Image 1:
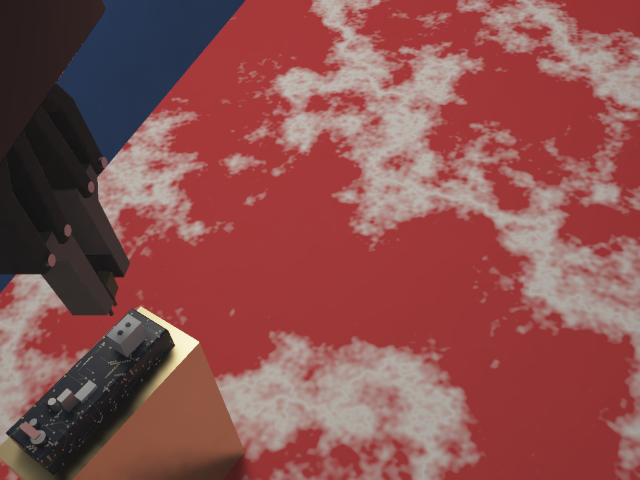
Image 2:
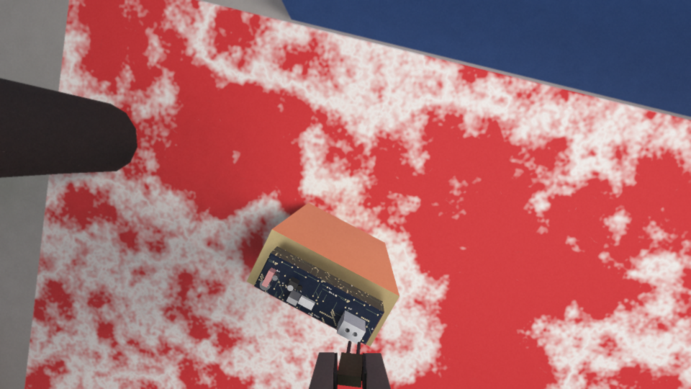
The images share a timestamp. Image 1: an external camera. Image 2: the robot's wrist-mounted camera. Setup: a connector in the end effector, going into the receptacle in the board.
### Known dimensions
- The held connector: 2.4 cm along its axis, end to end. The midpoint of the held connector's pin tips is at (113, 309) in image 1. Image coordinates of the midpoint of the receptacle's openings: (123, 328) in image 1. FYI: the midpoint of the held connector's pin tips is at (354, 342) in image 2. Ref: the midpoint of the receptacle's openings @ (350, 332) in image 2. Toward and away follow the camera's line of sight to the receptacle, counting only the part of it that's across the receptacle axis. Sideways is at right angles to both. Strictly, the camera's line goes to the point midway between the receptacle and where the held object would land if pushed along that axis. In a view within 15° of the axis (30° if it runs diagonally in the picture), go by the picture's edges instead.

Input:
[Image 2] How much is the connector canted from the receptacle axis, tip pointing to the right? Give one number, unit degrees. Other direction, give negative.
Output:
4

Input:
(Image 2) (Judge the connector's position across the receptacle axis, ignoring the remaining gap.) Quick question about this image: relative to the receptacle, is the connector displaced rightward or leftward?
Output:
It's displaced rightward.

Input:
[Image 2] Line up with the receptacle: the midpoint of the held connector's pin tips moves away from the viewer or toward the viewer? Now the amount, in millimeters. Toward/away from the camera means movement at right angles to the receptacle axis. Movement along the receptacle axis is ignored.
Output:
away, 2 mm

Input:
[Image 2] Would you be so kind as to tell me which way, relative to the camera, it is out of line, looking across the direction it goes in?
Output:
Toward the camera

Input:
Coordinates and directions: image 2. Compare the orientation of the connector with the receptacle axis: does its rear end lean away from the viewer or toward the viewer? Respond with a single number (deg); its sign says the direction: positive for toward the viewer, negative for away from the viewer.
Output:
-7

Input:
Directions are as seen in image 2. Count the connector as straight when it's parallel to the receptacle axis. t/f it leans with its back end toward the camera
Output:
false

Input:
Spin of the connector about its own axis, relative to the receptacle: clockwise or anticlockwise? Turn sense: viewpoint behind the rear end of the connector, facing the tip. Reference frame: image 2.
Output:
anticlockwise

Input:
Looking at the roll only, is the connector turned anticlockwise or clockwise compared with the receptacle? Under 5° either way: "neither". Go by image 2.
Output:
anticlockwise
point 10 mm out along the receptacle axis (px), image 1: (117, 316)
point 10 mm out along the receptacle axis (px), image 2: (350, 343)
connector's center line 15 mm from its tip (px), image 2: (351, 365)
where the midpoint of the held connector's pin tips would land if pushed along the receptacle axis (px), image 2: (355, 329)
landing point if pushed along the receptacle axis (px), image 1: (121, 324)

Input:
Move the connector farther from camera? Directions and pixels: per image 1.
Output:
No

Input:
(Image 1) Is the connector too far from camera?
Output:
Yes
